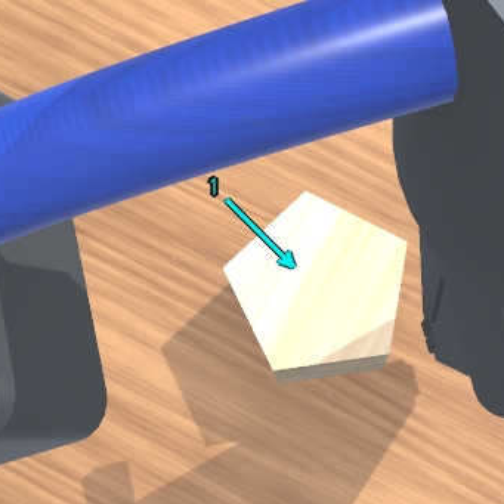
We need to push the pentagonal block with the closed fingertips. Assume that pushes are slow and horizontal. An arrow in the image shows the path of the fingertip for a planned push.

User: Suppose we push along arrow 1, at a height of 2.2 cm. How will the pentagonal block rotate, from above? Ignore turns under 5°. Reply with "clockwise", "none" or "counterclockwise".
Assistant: none
